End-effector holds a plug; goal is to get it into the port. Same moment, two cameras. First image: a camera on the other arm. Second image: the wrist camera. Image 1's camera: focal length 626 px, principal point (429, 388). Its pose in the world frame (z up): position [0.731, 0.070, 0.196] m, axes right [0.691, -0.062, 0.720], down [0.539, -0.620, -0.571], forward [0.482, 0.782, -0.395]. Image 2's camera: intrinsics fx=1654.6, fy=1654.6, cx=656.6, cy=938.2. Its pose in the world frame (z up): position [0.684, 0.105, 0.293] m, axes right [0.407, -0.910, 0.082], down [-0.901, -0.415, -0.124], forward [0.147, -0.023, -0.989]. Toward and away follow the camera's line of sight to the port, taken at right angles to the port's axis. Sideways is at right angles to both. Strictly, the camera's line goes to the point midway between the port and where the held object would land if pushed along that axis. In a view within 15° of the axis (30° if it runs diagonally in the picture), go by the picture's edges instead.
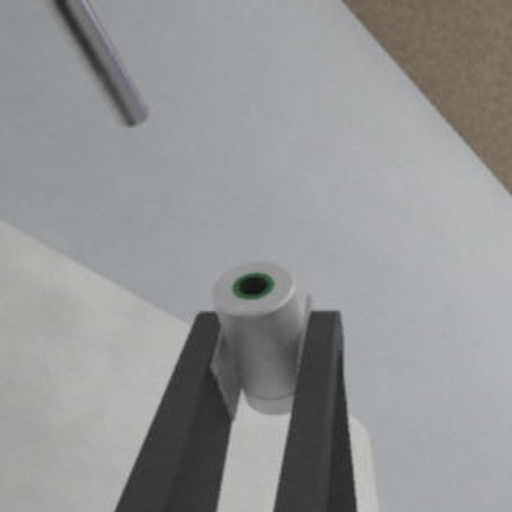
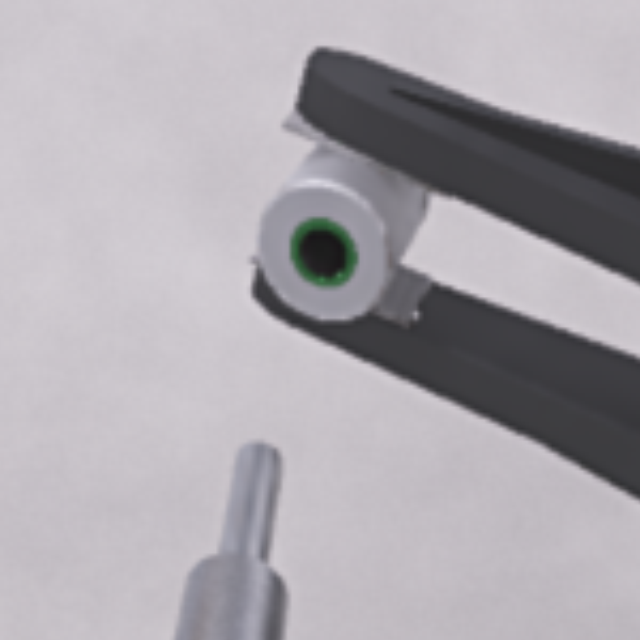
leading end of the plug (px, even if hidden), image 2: (260, 458)
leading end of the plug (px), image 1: (135, 120)

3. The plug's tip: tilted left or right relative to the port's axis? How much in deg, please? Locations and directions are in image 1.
10.2° right
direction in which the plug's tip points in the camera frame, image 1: [0.11, 0.50, 0.86]
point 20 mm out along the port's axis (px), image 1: (221, 163)
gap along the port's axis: 27 mm
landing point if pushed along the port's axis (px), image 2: (329, 342)
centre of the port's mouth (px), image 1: (253, 286)
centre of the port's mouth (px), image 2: (323, 253)
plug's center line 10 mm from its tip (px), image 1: (85, 34)
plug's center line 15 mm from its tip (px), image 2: (241, 570)
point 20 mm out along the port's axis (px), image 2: (271, 329)

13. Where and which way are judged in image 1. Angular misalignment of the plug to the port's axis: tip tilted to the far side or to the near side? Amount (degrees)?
6.9° to the far side

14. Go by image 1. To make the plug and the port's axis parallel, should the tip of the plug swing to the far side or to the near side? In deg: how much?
6.9° to the near side
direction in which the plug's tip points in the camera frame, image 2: [-0.06, -0.76, 0.65]
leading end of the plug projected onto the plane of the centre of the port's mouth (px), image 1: (197, 298)

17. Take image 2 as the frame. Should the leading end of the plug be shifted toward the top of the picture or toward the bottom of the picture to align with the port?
up

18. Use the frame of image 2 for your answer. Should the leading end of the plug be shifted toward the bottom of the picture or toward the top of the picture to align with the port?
up
